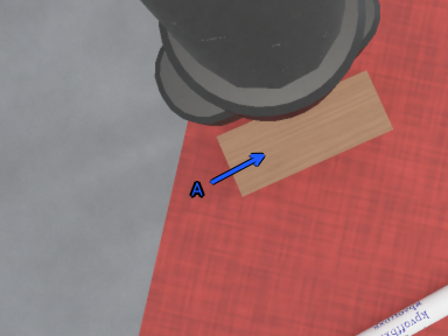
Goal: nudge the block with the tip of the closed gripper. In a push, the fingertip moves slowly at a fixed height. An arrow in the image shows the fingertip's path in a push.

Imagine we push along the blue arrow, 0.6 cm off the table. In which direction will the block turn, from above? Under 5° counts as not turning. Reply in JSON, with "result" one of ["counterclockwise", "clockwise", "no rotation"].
{"result": "no rotation"}
